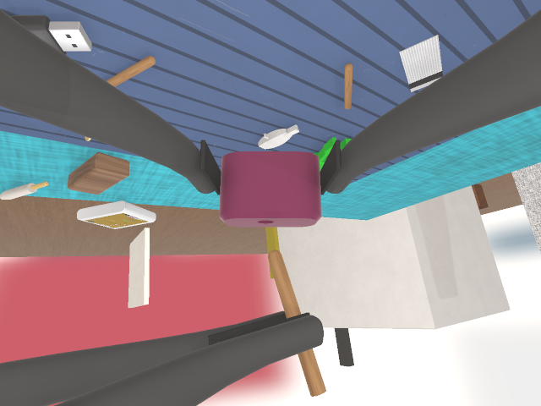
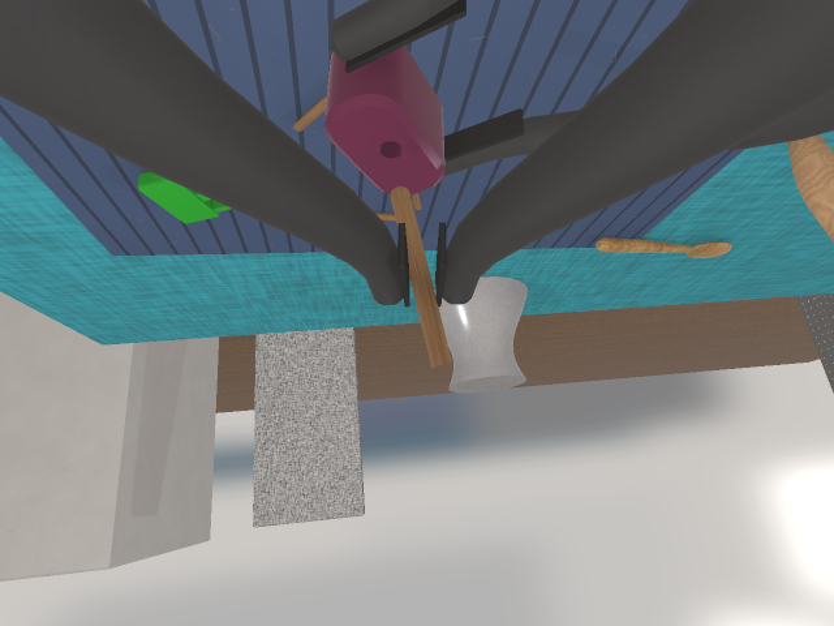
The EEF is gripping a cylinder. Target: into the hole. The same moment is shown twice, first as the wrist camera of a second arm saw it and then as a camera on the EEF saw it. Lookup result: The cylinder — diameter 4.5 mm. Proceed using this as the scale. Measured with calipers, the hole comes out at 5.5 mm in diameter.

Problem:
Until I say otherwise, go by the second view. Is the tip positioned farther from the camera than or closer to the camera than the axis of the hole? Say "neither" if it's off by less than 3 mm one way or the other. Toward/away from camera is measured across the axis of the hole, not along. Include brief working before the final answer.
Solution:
The second view: tip at (398, 187), hole at (390, 150)
The first view: tip at (272, 250), hole at (265, 222)
Let g be the gap along the axis, d the offset away from the second view's camera, and s the offset to the right in the second view
s ≈ 1.9 mm
In the second view it looks 8.0 mm out along the axis: 0.74 g + 0.67 d - 0.01 s = 8.0
In the first view it looks 2.3 mm across the axis (right is positive): 0.85 d + 0.52 s = 2.3
Solving: g = 9.4 mm, d = 1.5 mm
Answer: neither

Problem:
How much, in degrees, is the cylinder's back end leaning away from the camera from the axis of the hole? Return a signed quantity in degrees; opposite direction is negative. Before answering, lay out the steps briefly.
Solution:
If it were straight, the cylinder would be seen about 52° from end-on
It's seen about 65° from end-on
Its back end leans 65 - 52 = 13° farther from the camera, so its tip points closer to the camera
Answer: +13

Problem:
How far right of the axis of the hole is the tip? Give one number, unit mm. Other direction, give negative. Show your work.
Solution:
Tip at (398, 187), hole at (390, 150)
Gap along the axis ≈ 9.4 mm
Pushed straight in, it lands at (398, 155)
Its miss has a component of 8.1 px right
Scale that way ≈ 4.3 px/mm
Offset = 8.1 / 4.3 = 1.9 mm
Answer: +1.9

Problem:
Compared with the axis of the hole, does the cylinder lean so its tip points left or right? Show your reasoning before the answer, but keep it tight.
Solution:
Tip at (398, 187)
30 mm back along its center line: (429, 314)
If it were straight, that would be at (396, 308)
The difference has a component of 34.2 px right
At about 4.8 px/mm, that's 34.2 / 4.8 = 7.1 mm
Its back end leans asin(7.1 / 30) = 14° that way, so its tip points left
Answer: Left
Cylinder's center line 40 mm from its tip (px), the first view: (316, 387)
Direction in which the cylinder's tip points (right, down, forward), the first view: [-0.30, -0.90, 0.33]
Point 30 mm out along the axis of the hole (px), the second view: (388, 263)
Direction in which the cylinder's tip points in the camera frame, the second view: [-0.23, -0.96, 0.18]
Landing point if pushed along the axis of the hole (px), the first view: (272, 221)
